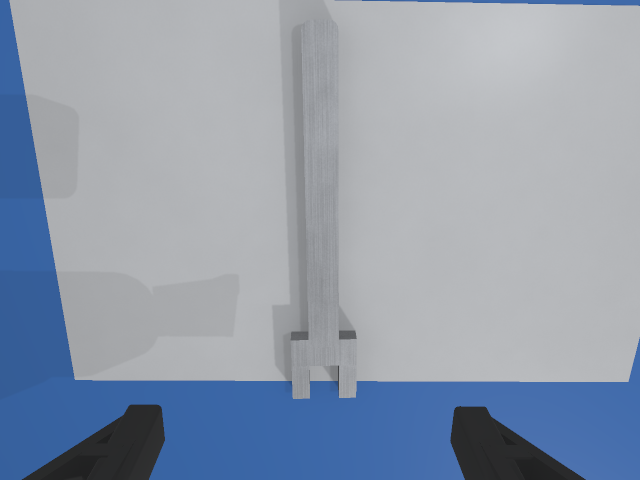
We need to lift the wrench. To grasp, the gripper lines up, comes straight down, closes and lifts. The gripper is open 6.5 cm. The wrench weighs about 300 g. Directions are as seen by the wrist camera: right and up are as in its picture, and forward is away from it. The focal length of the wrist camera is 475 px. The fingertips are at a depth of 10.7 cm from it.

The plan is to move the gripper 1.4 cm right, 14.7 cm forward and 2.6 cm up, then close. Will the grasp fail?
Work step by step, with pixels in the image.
Open fingertips: (280, 268) and (401, 270)
Their height above the table: 0.6 cm
Way in: clear.
The fingers overlap it by 0.4 cm from their tips.
Width at the pads: 1.7 cm
Once gripped, the pads press on it about 5° from head-on.
Weight: about 300 g
Center of mass: (322, 247), 1.2 cm horizontally from the middle of where it's gripped
The pads can hold that.
Answer: No.

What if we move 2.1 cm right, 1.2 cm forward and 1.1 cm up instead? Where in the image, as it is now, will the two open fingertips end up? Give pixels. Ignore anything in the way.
(262, 361) and (519, 362)

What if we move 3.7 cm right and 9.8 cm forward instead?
(325, 335) and (474, 336)

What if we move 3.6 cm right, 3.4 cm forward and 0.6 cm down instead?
(324, 399) and (540, 400)

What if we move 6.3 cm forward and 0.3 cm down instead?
(221, 364) and (403, 365)

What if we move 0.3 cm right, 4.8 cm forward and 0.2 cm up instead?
(220, 358) and (418, 360)
